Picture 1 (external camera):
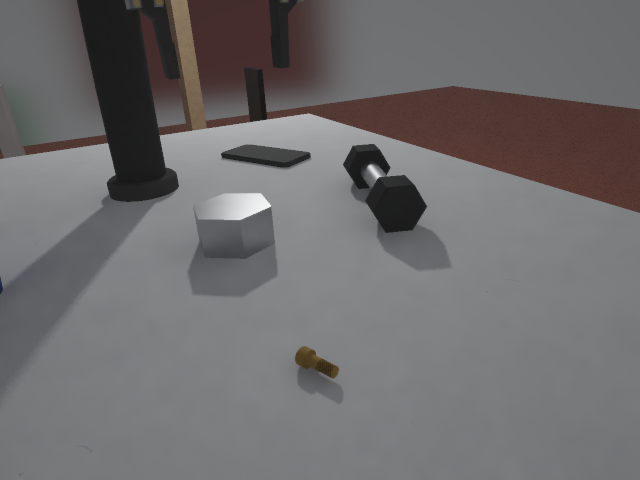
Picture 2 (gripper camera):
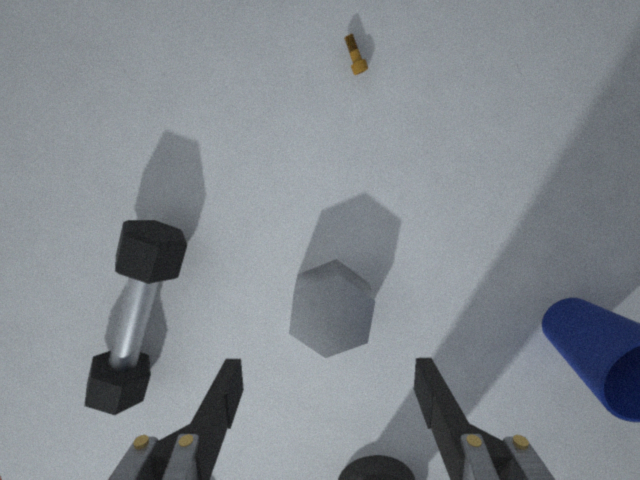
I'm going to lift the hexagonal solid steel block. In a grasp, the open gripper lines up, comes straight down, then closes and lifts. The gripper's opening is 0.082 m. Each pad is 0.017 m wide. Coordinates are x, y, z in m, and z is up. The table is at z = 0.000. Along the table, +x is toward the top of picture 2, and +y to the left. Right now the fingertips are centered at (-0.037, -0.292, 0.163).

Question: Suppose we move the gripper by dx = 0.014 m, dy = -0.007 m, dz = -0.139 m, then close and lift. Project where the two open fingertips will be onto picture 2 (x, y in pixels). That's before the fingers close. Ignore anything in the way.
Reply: (287, 255) and (383, 254)

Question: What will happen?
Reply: The fingers miss it, and close on air.

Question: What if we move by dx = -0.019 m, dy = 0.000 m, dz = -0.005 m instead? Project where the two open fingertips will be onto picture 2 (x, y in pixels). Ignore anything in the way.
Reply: (247, 399) and (409, 399)

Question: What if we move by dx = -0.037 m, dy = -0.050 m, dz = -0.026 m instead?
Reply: (342, 401) and (485, 401)

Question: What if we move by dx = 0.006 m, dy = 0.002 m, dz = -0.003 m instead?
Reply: (239, 360) and (409, 359)

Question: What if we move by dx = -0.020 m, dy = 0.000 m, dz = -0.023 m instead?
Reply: (254, 379) and (401, 379)

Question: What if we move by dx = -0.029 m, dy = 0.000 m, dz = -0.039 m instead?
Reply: (260, 373) and (395, 373)

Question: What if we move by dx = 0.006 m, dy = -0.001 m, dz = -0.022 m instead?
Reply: (253, 339) and (406, 338)

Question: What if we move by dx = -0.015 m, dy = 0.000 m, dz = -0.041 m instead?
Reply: (259, 352) and (395, 351)

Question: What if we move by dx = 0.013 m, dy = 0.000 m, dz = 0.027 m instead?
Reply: (224, 390) and (433, 390)
